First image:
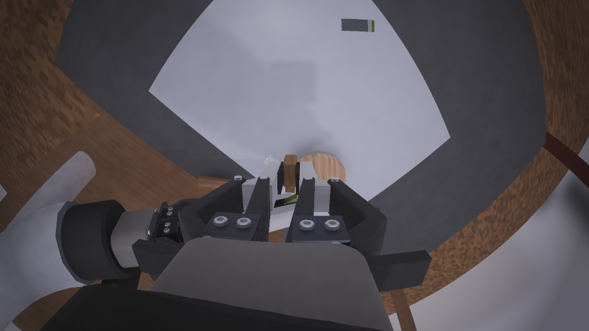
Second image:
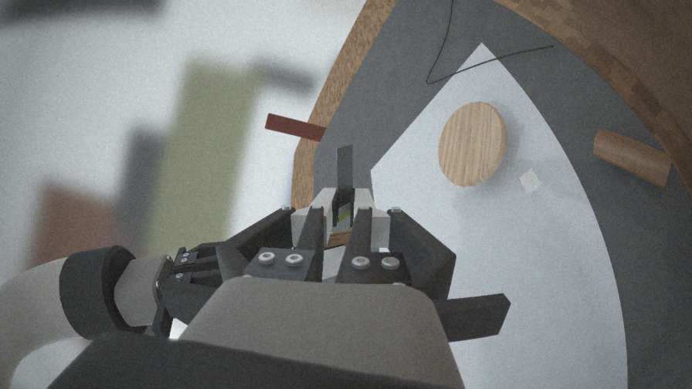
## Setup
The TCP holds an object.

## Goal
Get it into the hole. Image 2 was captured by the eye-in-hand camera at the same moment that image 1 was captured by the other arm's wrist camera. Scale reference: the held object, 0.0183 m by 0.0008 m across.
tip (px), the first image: (291, 196)
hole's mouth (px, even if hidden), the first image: (290, 186)
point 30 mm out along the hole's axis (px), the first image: (290, 217)
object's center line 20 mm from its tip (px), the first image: (289, 216)
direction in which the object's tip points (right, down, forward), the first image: [0.07, -0.96, -0.26]
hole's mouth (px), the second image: (339, 234)
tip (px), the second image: (345, 217)
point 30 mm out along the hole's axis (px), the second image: (338, 192)
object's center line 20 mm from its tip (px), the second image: (345, 190)
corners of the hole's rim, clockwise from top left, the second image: (325, 235), (351, 231), (352, 232), (326, 236)
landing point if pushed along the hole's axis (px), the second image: (345, 232)
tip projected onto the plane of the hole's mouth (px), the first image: (291, 184)
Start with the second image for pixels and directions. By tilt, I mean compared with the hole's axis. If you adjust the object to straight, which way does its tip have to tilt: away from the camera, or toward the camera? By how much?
Toward the camera, 4 degrees
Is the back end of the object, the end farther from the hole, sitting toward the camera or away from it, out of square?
Toward the camera
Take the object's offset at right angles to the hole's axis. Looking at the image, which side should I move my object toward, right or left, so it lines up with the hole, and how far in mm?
Left, 4.8 mm
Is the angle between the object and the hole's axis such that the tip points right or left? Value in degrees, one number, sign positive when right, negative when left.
1
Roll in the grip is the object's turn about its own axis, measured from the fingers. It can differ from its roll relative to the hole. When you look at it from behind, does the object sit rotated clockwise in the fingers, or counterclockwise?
clockwise
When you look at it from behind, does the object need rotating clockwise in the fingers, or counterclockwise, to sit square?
counterclockwise
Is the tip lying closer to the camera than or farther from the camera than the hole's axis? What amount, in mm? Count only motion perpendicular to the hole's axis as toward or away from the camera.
2.3 mm farther
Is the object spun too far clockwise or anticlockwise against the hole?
anticlockwise
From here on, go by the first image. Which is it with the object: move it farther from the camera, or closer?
Move it closer to the camera, 5.4 mm.
